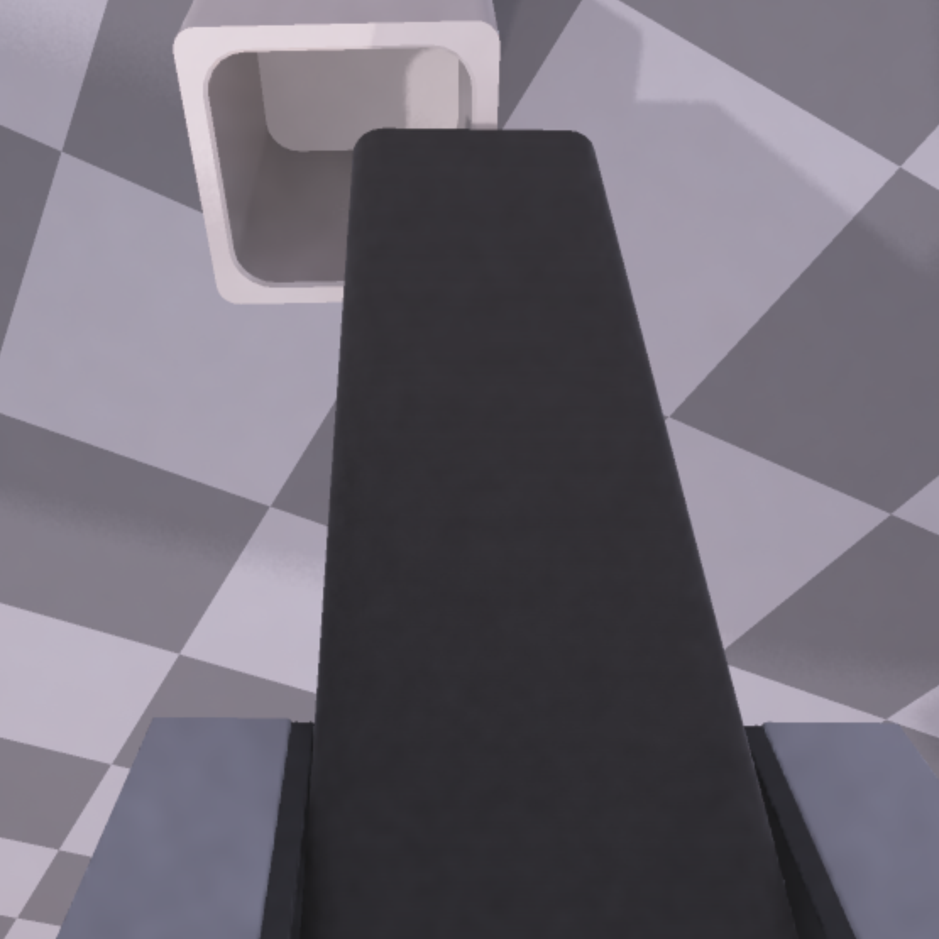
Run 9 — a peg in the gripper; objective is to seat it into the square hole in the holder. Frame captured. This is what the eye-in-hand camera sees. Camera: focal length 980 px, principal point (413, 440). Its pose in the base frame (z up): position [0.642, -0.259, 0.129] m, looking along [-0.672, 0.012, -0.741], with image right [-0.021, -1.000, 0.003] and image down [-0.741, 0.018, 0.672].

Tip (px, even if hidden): (468, 226)
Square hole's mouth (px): (345, 177)
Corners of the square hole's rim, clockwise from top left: (200, 54), (473, 48), (468, 280), (238, 285)
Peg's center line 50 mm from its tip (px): (502, 649)
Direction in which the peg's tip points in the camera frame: [-0.01, -0.72, 0.69]
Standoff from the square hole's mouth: 3.5 mm
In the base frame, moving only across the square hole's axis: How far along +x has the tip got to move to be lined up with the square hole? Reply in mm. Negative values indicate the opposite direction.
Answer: 4.0
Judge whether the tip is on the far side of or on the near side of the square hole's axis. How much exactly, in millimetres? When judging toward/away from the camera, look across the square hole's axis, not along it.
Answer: Far side, 3.7 mm
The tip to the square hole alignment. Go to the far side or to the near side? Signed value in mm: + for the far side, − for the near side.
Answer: -3.7
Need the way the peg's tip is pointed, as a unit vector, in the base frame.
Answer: [0.07, 0.00, -1.00]
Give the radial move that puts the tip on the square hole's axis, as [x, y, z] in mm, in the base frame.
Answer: [4.0, 12.5, 0.0]
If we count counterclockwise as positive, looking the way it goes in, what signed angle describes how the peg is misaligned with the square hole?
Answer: -2.2°
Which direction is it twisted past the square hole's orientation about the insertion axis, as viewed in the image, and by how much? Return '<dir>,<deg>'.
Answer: clockwise,2.2
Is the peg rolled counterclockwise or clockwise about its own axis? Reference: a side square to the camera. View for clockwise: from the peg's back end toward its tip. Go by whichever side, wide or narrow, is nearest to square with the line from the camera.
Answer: Clockwise
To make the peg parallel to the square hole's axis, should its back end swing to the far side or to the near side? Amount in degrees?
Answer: Near side, 4.3 degrees
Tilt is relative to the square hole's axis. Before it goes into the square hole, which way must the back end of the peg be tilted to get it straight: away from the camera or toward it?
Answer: The back end must be tilted 4.3° toward the camera.
